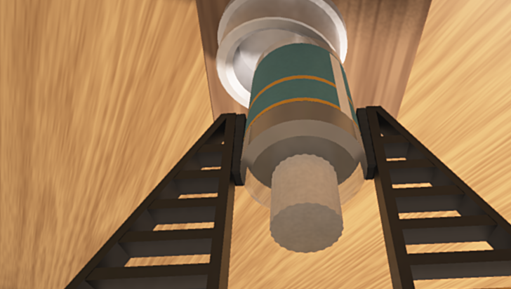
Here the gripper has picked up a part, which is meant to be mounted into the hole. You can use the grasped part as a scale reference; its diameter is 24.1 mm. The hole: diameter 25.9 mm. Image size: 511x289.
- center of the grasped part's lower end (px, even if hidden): (299, 75)
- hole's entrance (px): (277, 73)
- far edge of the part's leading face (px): (294, 107)
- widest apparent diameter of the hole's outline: 93 px
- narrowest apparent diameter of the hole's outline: 73 px
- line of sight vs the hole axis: 39°
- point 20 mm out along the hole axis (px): (269, 123)
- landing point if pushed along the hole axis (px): (300, 67)
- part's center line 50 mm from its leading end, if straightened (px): (281, 247)
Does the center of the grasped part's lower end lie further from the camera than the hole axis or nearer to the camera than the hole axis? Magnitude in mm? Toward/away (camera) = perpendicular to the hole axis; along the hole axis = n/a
nearer, 3.1 mm
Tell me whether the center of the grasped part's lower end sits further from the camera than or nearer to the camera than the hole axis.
nearer
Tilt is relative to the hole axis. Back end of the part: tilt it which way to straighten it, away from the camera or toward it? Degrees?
Away from the camera, 12°
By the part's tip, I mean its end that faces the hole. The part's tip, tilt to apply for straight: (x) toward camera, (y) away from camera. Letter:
x
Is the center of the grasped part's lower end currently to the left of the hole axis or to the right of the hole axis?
right
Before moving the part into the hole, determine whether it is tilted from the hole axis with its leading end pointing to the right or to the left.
left
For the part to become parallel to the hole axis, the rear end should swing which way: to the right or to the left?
left
